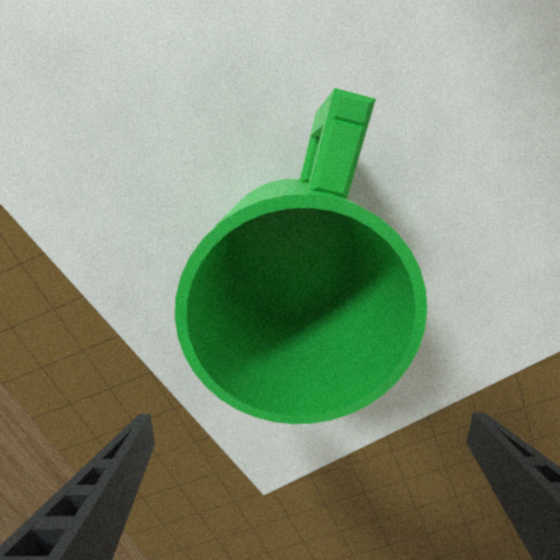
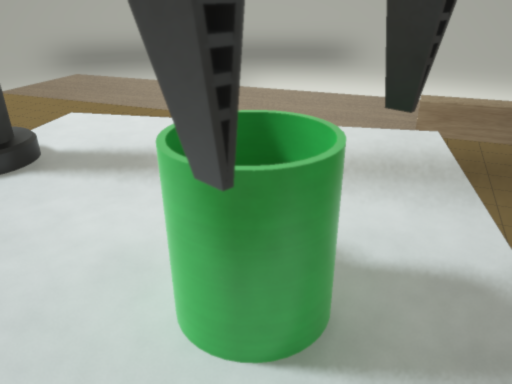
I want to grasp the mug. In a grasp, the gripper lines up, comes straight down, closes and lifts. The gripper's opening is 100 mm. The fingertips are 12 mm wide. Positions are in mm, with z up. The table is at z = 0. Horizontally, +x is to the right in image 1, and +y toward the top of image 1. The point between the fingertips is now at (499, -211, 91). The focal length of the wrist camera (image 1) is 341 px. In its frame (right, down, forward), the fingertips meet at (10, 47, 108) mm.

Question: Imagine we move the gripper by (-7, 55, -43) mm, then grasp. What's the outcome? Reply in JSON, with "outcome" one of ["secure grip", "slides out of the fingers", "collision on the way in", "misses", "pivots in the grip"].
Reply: {"outcome": "secure grip"}

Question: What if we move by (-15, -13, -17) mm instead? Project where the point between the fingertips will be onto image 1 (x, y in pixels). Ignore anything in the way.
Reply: (267, 421)

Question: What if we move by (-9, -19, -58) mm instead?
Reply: (280, 372)
